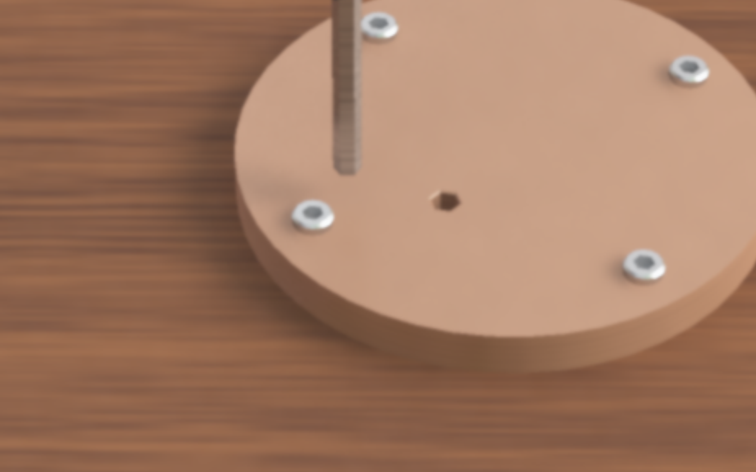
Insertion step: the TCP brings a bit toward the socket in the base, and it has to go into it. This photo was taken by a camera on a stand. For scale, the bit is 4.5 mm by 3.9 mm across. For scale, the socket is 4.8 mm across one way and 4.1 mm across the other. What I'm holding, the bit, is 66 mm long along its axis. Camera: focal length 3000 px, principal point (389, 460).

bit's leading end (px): (347, 168)
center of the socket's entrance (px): (445, 200)
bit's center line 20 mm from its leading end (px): (346, 66)
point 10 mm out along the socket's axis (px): (446, 151)
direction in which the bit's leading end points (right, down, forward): [-0.01, 0.68, 0.73]
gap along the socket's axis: 6 mm
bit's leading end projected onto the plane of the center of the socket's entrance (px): (347, 197)
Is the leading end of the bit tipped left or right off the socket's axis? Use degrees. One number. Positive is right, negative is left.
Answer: 0
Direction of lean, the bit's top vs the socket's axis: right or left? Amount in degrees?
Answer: 0°
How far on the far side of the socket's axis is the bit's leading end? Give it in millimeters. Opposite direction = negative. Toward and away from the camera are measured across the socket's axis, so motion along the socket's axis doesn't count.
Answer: 0
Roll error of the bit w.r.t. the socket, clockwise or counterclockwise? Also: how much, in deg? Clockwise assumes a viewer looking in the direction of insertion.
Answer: 14° counterclockwise
